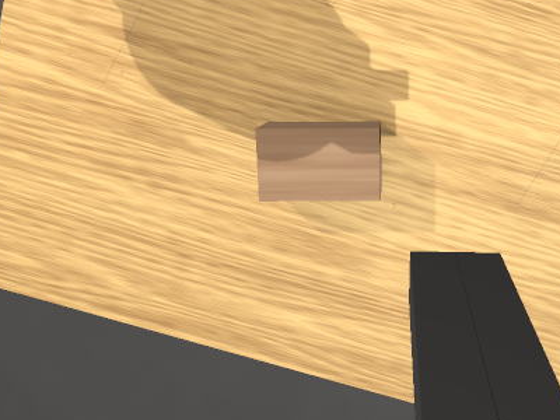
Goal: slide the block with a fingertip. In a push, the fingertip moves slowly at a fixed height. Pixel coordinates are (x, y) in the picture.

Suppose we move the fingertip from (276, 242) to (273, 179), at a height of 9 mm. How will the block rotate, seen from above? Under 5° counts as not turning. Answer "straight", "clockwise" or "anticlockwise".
clockwise
